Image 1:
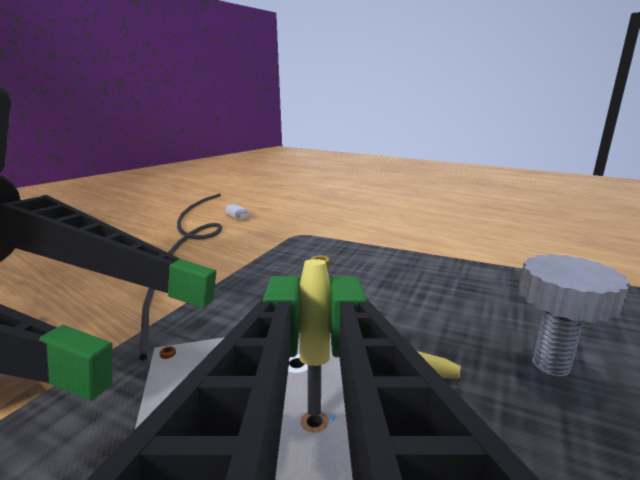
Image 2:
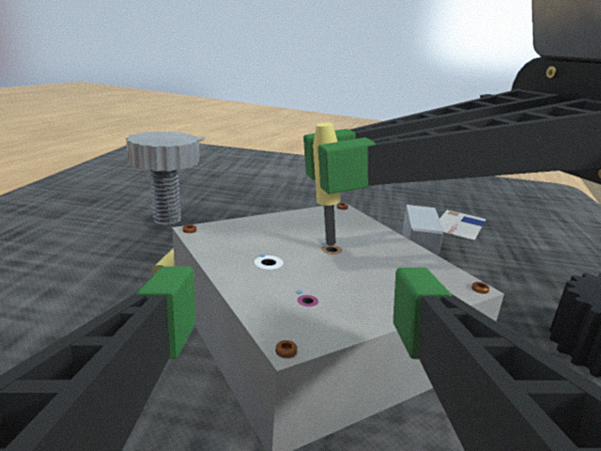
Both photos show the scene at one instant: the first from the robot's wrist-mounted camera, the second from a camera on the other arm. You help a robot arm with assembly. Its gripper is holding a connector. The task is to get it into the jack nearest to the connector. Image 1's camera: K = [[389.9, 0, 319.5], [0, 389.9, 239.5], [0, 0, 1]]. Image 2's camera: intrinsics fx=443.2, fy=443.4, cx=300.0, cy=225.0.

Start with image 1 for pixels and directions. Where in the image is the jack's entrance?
[314, 421]
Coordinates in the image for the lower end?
[314, 413]
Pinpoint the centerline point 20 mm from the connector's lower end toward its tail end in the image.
[314, 351]
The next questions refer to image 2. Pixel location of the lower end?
[331, 244]
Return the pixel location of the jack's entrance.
[331, 249]
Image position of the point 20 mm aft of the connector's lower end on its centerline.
[328, 195]
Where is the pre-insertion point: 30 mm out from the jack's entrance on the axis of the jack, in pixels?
[339, 175]
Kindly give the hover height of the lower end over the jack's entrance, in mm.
2.4
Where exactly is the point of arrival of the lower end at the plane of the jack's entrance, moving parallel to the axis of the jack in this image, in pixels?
[330, 249]
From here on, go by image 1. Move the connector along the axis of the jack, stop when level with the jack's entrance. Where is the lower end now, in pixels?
[314, 419]
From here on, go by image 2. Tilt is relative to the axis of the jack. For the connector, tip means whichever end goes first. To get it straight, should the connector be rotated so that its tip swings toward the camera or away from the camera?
Toward the camera
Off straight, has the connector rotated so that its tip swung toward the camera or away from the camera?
Away from the camera
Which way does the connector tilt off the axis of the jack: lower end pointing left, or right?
right
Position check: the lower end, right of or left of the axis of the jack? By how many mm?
0.5 mm left
